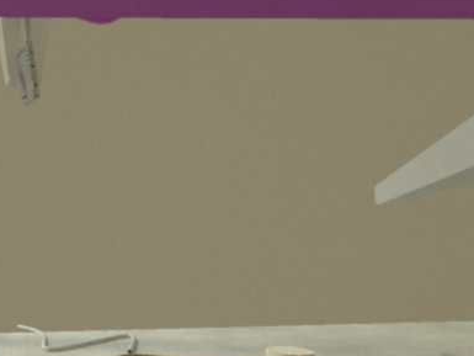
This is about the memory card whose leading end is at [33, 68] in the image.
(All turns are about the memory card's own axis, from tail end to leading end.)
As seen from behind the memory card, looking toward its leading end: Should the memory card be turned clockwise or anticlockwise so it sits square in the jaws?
anticlockwise
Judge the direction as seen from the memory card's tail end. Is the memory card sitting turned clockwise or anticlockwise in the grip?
clockwise
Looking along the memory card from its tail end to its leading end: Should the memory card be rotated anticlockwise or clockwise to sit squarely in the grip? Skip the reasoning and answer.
anticlockwise
